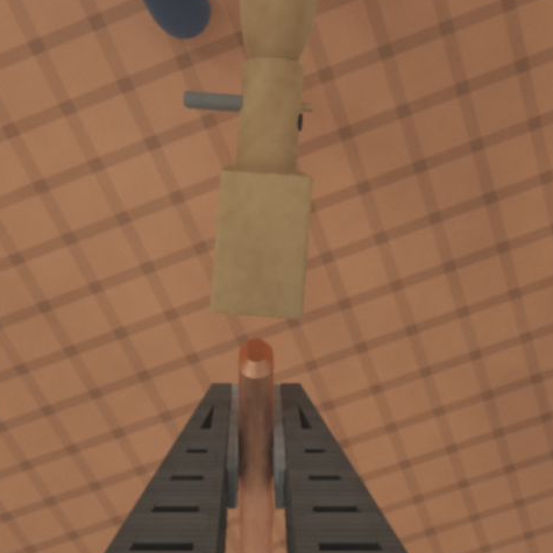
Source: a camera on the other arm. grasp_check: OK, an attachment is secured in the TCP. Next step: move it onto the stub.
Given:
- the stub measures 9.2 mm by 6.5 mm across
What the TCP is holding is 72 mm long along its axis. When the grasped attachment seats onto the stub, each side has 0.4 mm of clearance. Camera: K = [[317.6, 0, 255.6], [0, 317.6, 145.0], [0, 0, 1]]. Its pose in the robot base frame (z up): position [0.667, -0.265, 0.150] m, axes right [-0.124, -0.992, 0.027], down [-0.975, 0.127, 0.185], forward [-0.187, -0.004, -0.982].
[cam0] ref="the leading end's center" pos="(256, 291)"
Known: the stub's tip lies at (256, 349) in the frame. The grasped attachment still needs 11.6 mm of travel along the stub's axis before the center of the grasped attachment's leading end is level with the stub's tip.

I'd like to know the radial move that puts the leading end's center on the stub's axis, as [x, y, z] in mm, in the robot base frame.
[0.0, 0.0, -0.2]
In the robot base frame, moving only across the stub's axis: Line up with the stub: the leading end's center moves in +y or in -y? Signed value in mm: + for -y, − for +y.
0.0
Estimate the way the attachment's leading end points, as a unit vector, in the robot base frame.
[-0.96, 0.20, 0.19]
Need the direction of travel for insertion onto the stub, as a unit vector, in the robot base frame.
[-0.99, 0.13, 0.07]
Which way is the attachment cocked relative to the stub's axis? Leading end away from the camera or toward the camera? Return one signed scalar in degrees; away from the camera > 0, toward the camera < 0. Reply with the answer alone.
-8
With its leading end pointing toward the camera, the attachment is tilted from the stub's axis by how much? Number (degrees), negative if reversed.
8
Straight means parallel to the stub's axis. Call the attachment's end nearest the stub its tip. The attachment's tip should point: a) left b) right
b
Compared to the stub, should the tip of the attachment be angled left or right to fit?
Right.
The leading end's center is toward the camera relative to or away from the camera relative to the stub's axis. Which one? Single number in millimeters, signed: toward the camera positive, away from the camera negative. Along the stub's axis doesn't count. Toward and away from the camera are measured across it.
0.2
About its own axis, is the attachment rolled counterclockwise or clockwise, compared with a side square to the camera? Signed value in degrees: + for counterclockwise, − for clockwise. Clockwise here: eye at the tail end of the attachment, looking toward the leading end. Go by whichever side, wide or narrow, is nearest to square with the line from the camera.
2
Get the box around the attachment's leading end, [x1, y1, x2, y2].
[208, 270, 303, 320]
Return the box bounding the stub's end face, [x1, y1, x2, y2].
[247, 338, 264, 362]
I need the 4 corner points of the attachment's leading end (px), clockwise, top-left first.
(221, 270), (291, 275), (303, 320), (208, 313)
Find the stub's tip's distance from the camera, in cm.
7.0 cm
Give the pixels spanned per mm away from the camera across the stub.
4.1
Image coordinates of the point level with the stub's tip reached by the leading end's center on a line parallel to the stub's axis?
(256, 350)
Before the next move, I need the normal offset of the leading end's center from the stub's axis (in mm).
0.2
